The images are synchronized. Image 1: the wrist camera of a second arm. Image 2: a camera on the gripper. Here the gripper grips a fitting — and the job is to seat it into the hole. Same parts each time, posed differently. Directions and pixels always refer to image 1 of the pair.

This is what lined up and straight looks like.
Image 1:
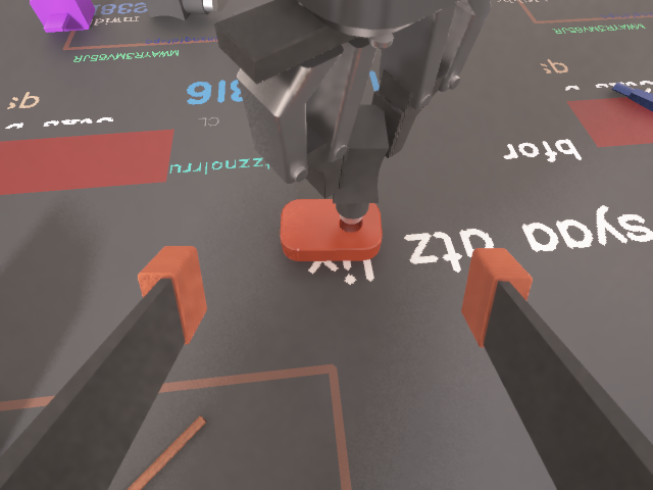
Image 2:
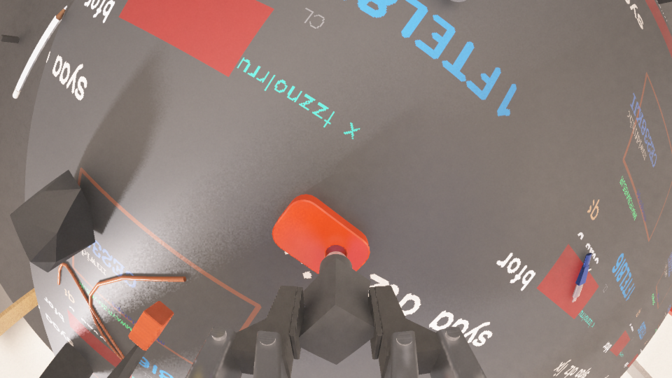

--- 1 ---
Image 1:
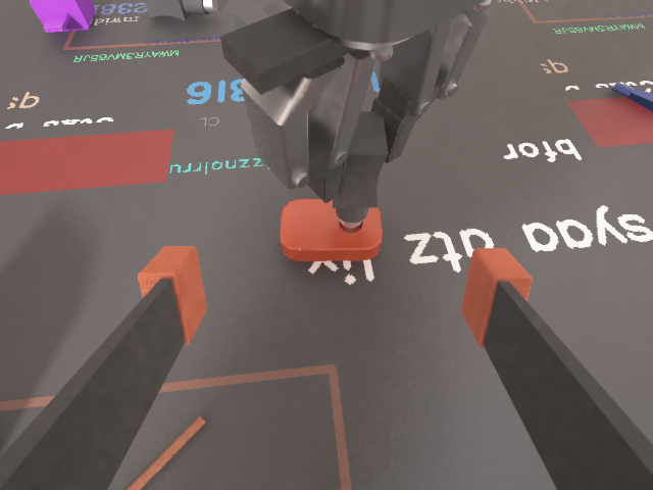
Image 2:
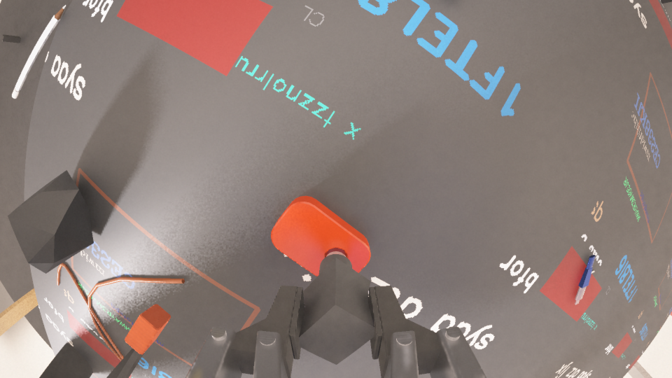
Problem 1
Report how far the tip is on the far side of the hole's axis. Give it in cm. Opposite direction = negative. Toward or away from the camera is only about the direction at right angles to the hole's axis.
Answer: 0.0

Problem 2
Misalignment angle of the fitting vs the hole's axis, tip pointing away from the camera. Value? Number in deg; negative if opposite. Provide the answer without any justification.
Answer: -0.3
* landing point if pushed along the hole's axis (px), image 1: (350, 222)

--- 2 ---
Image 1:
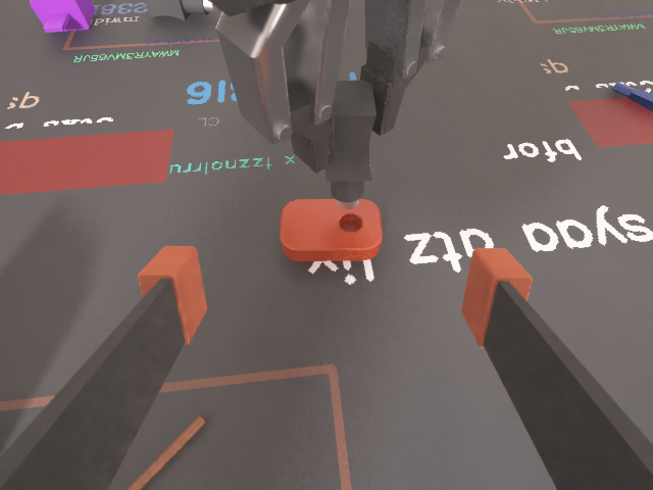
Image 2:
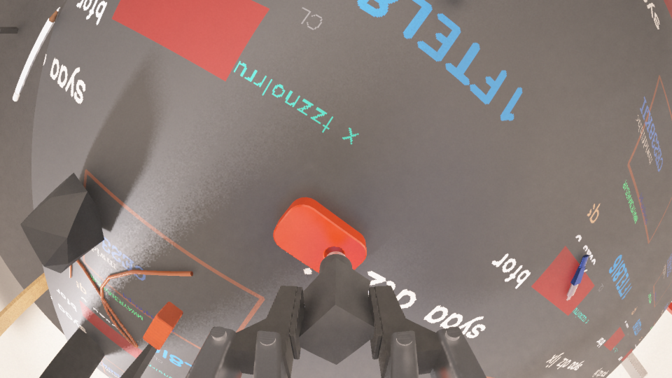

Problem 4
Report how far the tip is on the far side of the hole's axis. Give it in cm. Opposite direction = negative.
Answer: 0.4

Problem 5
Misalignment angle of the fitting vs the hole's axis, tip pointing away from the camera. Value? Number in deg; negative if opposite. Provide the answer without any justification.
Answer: -5.1
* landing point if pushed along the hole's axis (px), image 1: (346, 215)

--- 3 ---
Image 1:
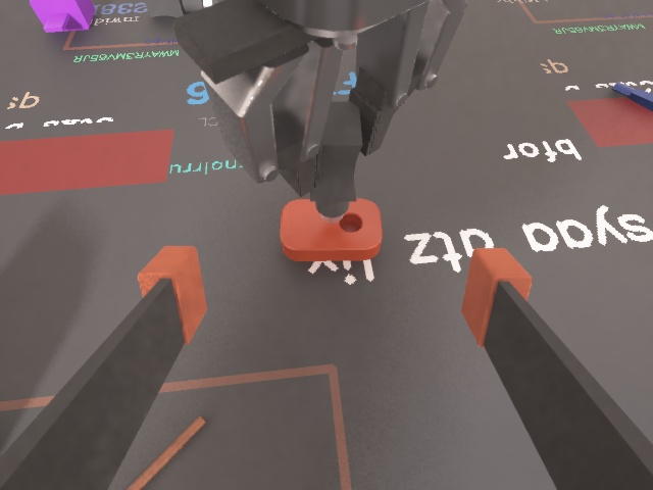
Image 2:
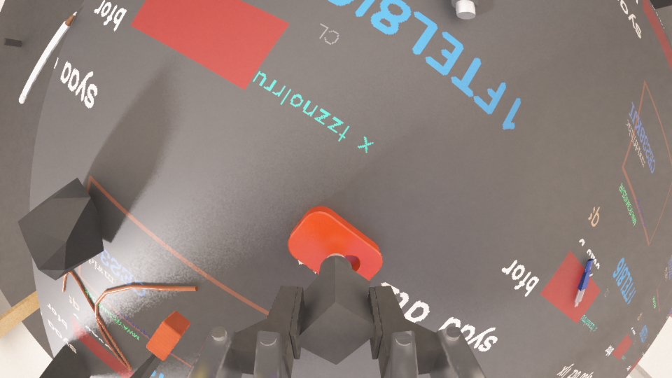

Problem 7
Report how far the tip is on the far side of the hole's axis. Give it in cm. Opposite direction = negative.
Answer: -0.1

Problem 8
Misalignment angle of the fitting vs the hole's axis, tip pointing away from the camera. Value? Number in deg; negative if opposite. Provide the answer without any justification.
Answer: 0.0
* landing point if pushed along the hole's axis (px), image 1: (331, 223)

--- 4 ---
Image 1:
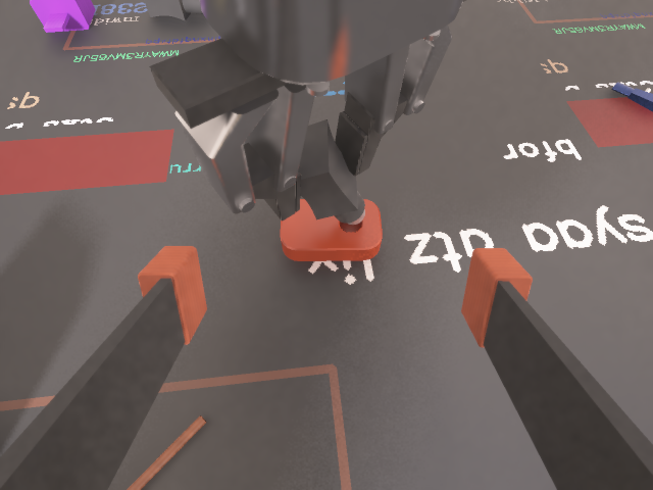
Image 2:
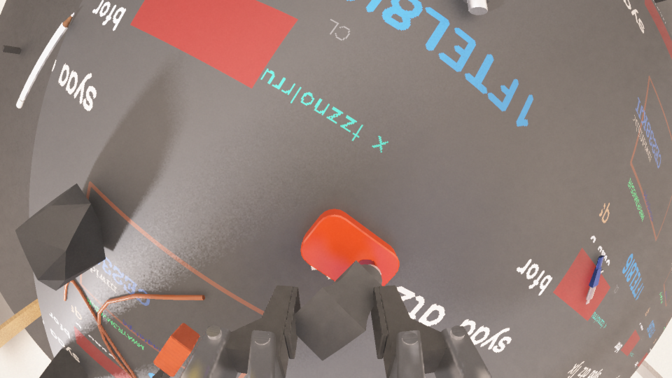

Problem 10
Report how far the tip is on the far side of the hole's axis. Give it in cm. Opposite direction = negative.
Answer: 0.1

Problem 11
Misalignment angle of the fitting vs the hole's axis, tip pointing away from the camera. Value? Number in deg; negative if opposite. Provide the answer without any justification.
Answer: 12.0
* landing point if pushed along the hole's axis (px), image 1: (354, 220)
